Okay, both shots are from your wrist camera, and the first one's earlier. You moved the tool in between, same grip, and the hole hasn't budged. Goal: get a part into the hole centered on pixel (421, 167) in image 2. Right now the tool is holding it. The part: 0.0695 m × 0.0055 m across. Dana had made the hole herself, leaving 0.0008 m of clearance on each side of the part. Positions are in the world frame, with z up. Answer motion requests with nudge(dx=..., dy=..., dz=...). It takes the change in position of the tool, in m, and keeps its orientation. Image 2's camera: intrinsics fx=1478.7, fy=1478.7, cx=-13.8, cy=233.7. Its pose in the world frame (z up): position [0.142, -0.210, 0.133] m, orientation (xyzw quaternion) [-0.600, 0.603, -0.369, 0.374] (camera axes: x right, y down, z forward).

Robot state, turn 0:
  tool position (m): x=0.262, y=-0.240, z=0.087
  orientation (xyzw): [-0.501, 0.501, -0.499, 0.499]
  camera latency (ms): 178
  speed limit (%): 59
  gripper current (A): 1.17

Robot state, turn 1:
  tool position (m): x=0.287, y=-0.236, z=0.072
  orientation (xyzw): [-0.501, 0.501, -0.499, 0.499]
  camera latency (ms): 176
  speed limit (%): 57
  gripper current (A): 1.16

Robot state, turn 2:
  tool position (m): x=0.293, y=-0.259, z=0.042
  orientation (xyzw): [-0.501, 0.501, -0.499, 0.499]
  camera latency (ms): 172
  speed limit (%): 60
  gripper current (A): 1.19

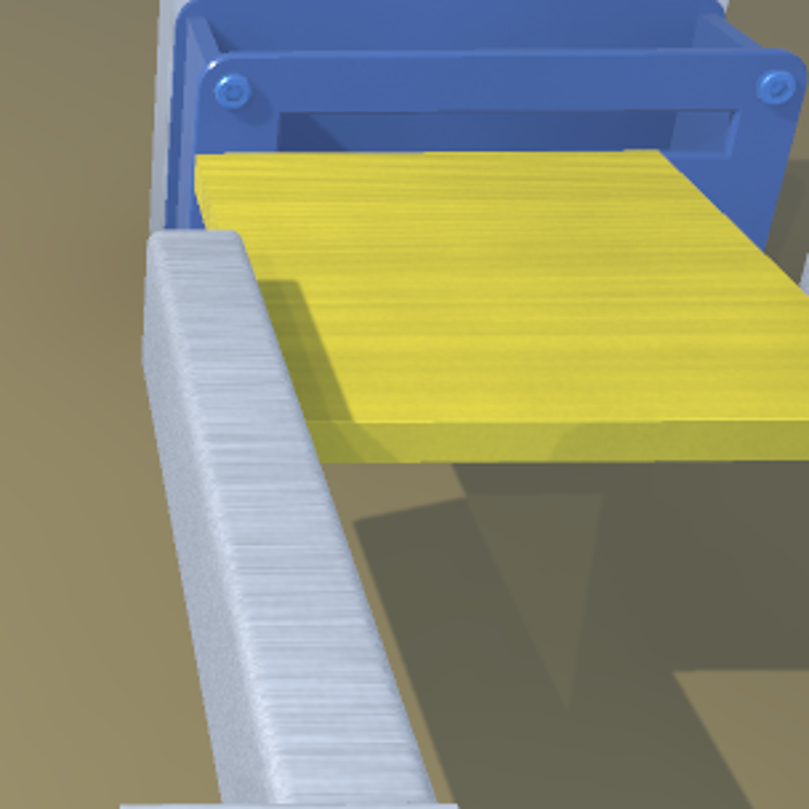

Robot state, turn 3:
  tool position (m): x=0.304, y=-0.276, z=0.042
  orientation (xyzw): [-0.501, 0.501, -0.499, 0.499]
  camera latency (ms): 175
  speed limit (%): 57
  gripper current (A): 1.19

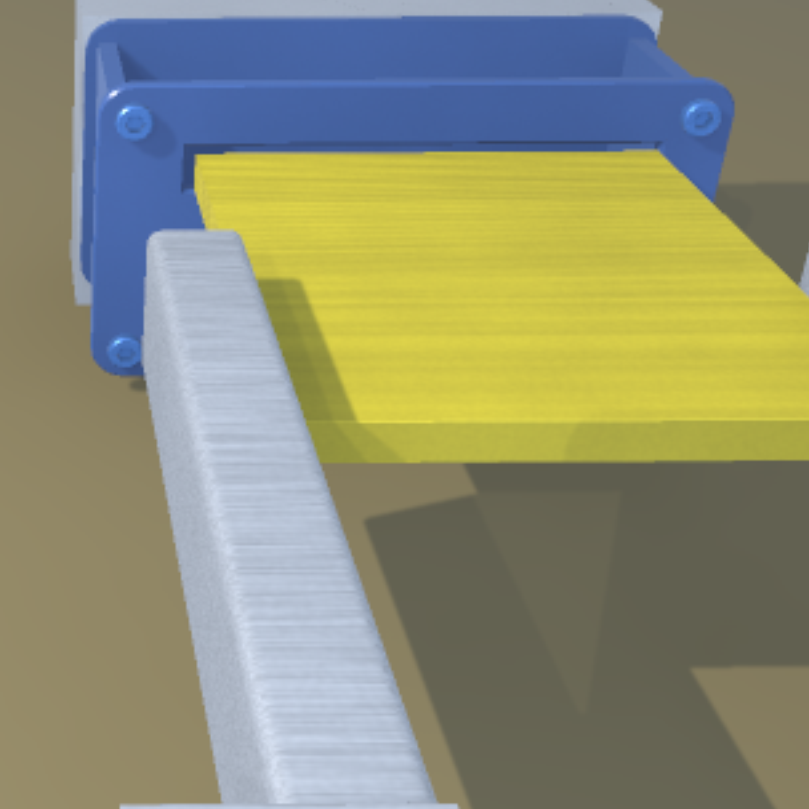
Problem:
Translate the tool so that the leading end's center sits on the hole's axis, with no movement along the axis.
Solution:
nudge(dx=0.000, dy=0.000, dz=0.000)
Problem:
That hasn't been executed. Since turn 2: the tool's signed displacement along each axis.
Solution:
x=0.011, y=-0.017, z=0.000
